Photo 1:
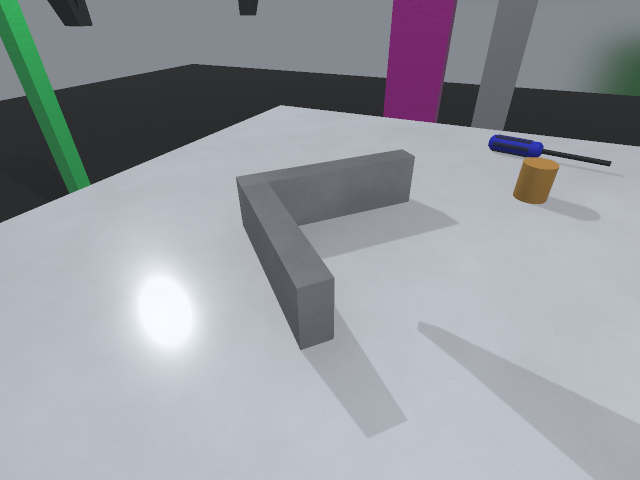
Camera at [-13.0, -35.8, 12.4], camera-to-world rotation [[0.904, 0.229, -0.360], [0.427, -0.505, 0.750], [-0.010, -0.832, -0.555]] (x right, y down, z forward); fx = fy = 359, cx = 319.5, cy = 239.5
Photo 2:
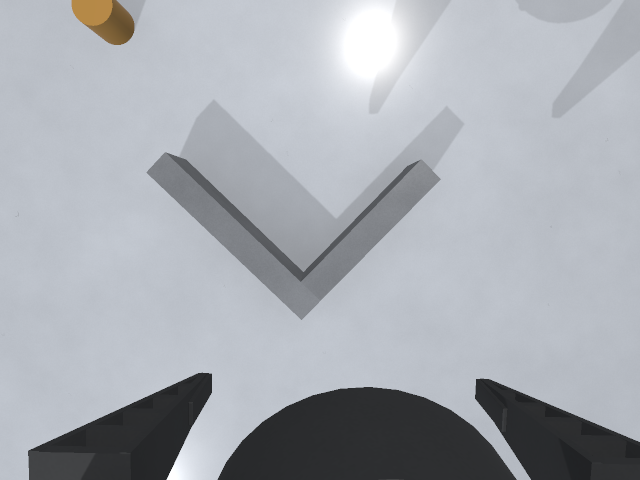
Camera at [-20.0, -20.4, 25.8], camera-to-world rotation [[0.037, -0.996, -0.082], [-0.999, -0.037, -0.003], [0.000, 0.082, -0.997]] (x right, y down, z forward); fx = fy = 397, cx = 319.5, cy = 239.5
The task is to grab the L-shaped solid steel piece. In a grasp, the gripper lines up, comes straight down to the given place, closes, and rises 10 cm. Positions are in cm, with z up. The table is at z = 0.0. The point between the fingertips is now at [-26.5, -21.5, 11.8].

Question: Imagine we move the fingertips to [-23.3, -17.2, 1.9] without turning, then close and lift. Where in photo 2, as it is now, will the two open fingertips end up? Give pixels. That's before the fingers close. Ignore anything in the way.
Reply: [186, 258] and [344, 261]

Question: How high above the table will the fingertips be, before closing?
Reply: 1.9 cm

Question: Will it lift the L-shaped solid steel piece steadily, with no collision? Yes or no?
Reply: No
